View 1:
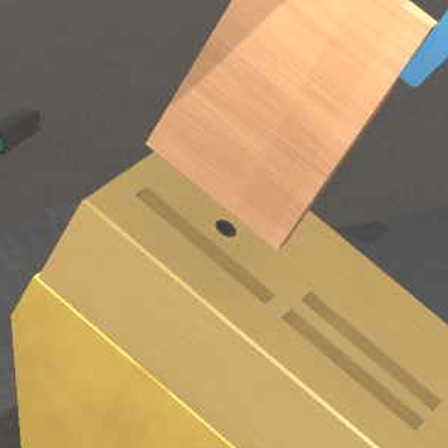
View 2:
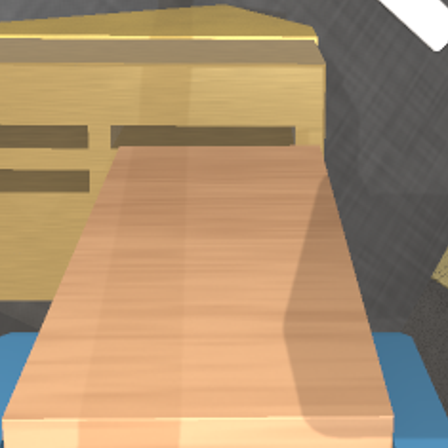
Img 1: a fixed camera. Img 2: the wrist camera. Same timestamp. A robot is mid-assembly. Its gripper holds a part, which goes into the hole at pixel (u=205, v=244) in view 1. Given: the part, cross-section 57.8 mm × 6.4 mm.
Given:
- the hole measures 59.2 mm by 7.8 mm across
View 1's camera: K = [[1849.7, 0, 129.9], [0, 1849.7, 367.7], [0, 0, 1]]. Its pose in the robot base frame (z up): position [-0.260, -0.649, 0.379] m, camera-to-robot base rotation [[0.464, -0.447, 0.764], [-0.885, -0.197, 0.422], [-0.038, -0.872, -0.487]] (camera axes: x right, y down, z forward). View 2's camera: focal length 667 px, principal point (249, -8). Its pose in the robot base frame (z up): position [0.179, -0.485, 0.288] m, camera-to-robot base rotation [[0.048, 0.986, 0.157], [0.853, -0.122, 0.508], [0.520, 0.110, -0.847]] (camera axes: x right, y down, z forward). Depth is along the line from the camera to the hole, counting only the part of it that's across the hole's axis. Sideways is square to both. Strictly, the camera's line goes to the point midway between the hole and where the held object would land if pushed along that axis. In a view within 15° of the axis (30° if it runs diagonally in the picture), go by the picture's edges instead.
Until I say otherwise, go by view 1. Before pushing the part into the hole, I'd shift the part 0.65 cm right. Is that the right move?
Not yet. Swing the part's tail end 4° to the near side, pivoting on its tip. Then make that move, and push it straight in.
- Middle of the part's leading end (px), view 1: (214, 194)
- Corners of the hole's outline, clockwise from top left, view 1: (134, 194), (146, 186), (275, 295), (265, 304)
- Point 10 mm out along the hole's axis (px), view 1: (217, 225)
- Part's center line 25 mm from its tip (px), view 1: (250, 139)
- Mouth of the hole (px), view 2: (202, 137)
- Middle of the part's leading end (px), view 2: (220, 156)
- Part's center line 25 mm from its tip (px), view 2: (216, 198)
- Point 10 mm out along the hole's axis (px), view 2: (200, 148)
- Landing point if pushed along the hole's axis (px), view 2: (222, 132)
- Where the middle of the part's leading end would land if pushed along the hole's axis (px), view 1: (188, 234)
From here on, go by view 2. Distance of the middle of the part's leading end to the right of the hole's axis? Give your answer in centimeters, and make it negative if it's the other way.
0.60
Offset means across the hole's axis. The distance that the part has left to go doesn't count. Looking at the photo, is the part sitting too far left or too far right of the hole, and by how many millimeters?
Too far right, 6.0 mm
